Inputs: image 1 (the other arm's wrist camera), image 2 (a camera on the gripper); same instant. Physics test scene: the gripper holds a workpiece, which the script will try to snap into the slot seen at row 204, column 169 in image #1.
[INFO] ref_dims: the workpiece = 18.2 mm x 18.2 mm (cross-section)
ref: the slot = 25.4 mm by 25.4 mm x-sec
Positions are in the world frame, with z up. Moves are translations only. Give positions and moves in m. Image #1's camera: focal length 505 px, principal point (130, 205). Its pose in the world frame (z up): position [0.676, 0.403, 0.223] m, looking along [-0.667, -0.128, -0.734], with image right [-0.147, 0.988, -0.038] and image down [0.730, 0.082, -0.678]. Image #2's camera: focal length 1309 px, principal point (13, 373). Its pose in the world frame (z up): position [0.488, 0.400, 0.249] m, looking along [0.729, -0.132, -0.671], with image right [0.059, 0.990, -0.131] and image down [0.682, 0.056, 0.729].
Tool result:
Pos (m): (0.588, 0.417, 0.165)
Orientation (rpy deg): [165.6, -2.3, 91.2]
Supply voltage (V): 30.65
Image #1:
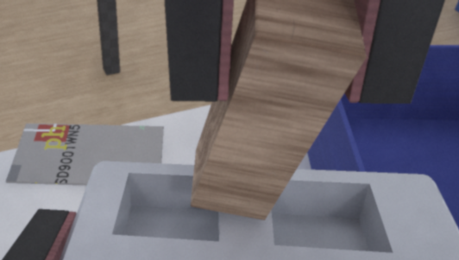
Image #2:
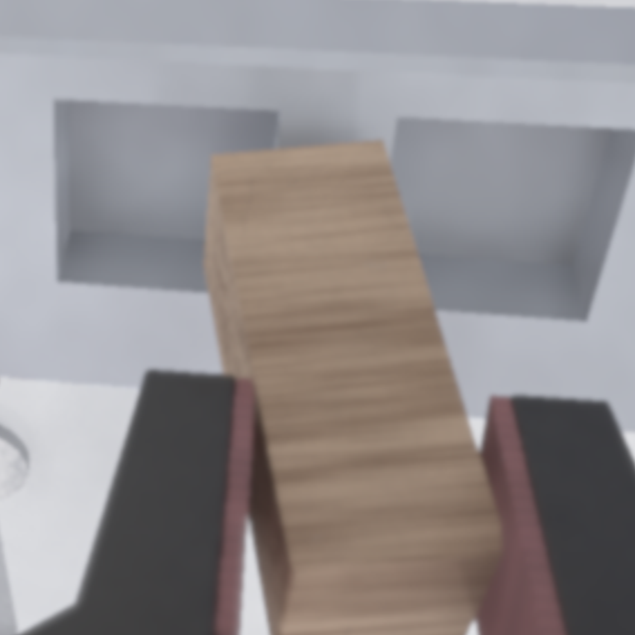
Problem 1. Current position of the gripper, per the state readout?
(0.588, 0.417, 0.165)
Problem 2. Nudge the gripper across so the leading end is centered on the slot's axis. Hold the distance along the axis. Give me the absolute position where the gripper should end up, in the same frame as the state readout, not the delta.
(0.592, 0.403, 0.165)
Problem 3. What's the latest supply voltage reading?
30.65 V
